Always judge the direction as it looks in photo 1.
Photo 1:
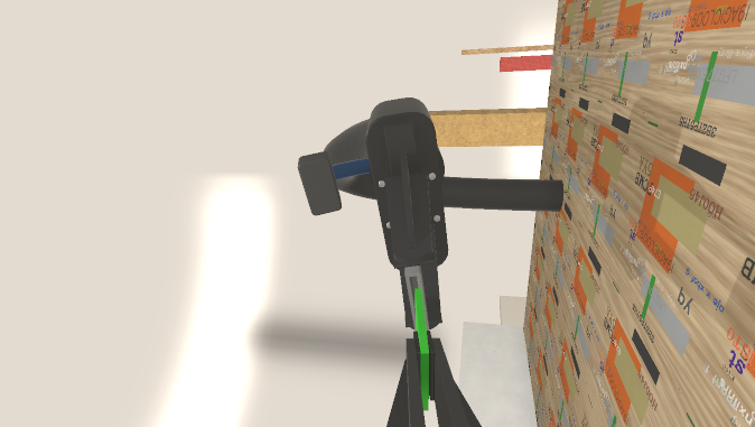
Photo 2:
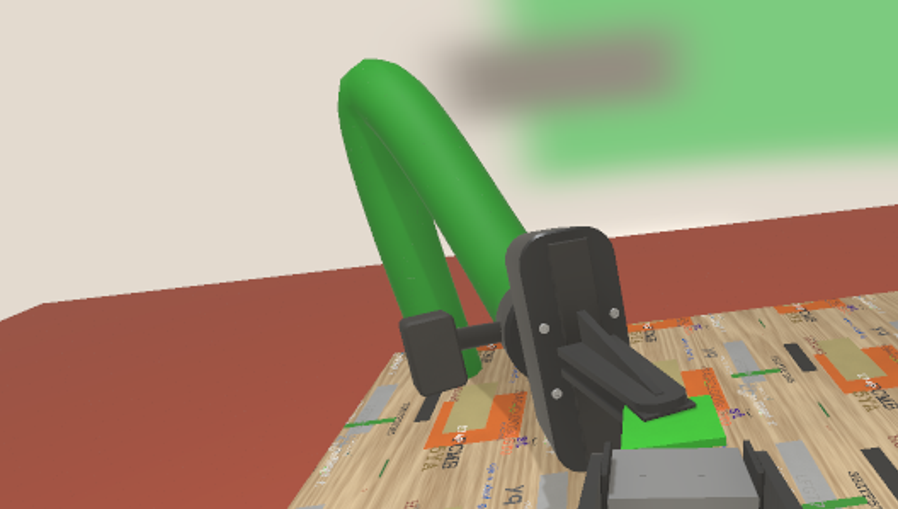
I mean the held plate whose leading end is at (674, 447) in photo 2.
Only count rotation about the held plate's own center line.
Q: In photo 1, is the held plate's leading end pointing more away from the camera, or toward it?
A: Away
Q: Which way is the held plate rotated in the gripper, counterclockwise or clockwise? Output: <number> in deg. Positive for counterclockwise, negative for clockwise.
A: 1
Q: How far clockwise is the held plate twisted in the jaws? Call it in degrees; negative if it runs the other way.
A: -1
